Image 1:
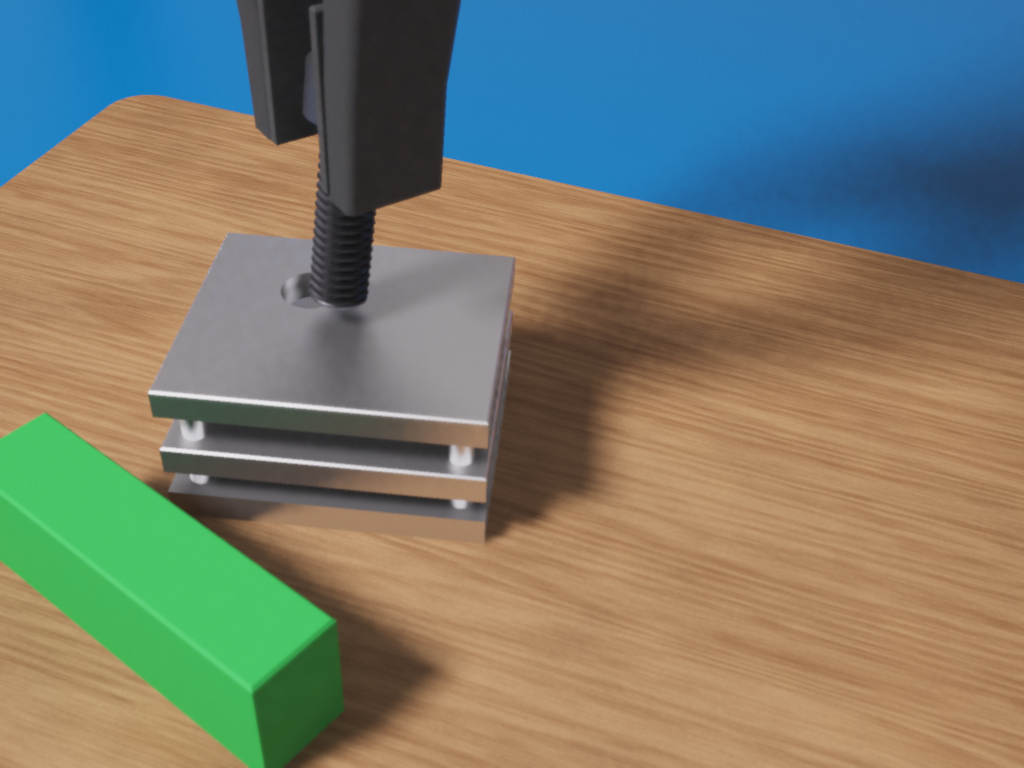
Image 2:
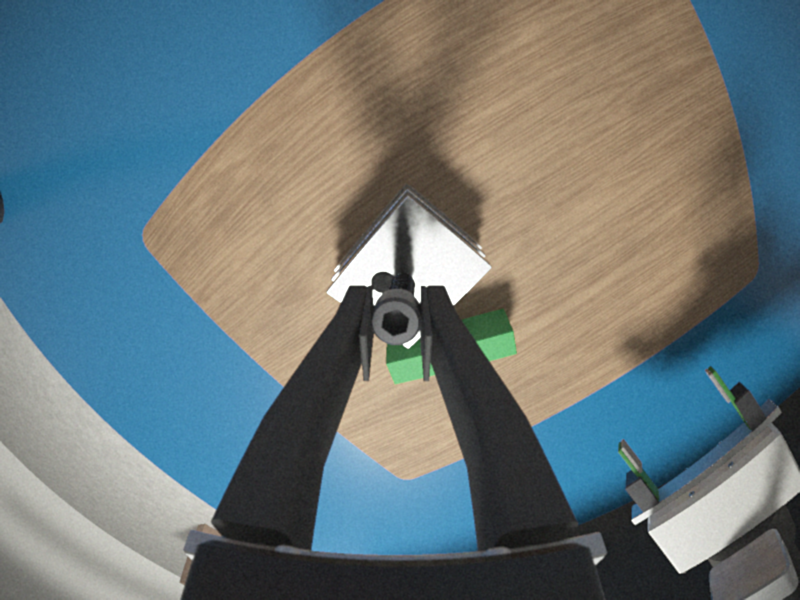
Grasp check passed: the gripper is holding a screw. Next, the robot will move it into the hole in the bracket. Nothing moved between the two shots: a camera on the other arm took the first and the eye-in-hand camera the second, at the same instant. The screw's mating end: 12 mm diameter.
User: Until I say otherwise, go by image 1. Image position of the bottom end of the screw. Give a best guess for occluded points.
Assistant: (338, 296)
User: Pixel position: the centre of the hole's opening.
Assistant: (311, 290)
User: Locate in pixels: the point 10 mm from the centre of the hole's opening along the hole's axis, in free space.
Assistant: (308, 250)
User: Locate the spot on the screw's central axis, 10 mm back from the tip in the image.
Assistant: (342, 251)
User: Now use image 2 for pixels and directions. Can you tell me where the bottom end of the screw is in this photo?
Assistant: (403, 284)
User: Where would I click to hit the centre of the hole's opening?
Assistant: (383, 282)
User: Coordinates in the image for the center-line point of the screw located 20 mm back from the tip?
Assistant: (400, 297)
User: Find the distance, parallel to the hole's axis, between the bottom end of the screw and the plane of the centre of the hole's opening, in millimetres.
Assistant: 4.1 mm
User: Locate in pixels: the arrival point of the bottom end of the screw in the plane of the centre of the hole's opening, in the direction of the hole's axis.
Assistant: (403, 280)
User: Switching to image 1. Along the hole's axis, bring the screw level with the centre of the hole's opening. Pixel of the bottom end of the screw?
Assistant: (339, 313)
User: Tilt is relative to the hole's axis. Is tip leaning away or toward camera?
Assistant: toward
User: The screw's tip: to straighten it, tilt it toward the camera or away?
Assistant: Away, by 8°.
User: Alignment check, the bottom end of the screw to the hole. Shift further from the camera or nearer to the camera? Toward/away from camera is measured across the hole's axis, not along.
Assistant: Further
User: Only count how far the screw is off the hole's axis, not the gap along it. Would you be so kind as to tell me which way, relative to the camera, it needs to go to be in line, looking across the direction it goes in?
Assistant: Away from the camera
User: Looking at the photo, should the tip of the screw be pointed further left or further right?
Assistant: It should be pointed further right.
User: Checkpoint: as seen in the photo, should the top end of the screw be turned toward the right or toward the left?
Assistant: left
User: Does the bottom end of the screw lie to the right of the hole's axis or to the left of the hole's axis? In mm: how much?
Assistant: Right, 5.3 mm
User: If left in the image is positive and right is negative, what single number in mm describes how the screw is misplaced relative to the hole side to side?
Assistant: -5.3 mm
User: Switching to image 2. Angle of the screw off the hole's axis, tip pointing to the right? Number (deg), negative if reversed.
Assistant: 4
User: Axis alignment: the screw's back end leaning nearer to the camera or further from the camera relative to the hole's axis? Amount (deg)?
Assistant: Nearer, 10°
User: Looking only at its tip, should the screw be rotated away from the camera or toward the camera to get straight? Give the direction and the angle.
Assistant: Toward the camera, 10°
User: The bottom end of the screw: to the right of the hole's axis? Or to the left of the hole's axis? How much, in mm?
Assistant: Right, 9.9 mm
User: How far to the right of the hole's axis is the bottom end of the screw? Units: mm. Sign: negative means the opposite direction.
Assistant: 9.9
